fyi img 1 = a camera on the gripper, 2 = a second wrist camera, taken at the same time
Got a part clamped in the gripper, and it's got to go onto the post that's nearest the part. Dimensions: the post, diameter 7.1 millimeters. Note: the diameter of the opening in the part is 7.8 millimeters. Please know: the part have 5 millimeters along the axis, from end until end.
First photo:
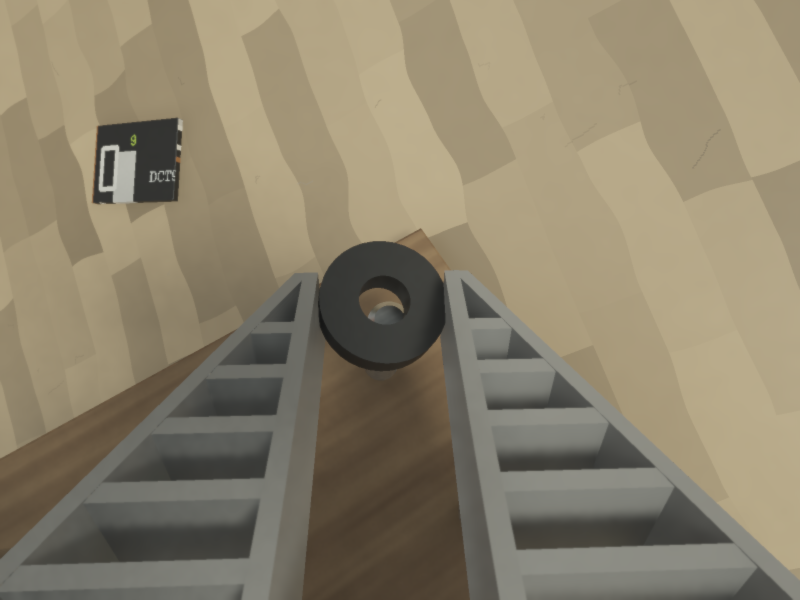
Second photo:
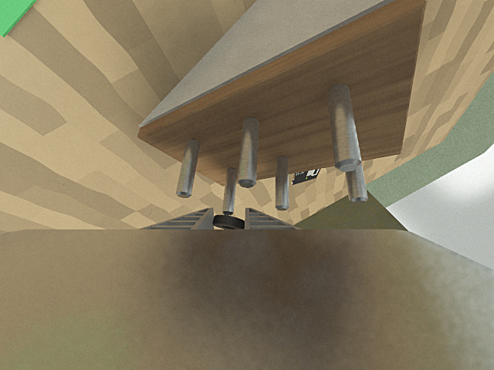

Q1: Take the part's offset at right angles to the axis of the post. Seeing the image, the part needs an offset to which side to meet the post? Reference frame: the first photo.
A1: The right
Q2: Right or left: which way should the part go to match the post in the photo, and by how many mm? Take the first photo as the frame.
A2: Right, 1.9 mm
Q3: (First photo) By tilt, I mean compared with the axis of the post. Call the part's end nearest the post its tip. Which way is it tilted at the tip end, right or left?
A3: left
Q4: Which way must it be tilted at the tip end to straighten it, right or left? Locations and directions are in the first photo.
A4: right
